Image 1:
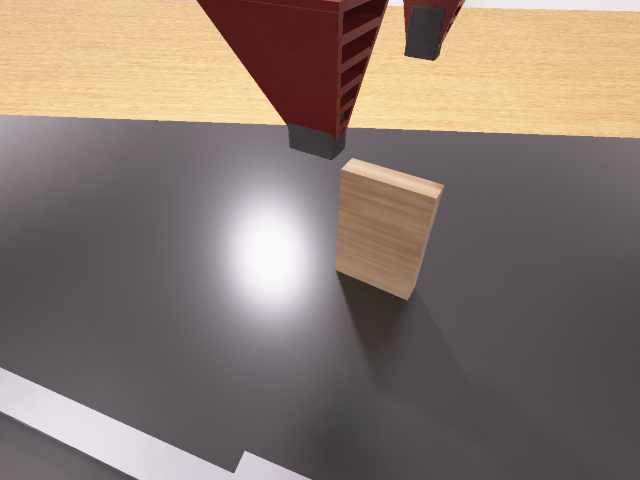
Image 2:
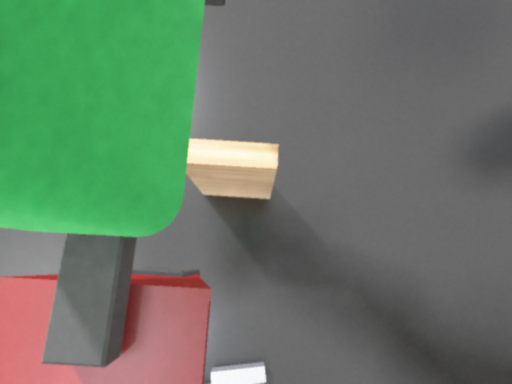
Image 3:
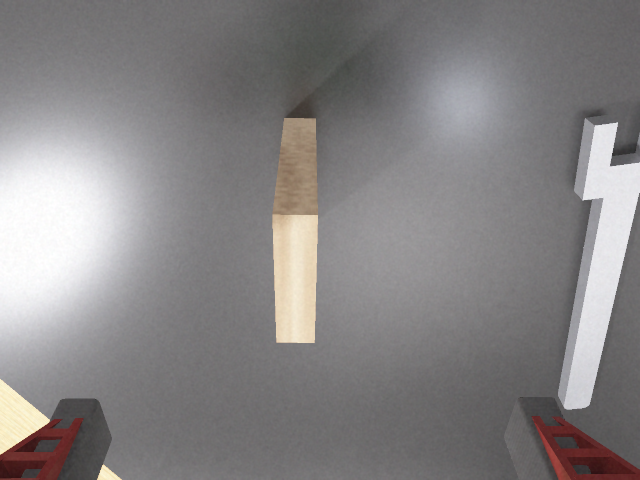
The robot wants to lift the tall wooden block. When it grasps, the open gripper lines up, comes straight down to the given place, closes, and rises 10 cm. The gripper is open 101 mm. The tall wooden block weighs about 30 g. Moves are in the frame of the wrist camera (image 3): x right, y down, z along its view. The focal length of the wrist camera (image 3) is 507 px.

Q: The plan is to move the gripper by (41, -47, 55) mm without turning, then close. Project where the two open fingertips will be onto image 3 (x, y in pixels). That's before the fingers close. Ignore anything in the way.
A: (286, 232) and (566, 233)

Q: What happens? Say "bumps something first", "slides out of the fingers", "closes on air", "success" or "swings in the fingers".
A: bumps something first

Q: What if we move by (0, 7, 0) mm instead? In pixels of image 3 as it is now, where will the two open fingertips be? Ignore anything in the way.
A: (106, 447) and (509, 444)

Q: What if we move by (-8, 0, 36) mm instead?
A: (128, 379) and (441, 378)

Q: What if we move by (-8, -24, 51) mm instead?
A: (144, 299) and (431, 299)
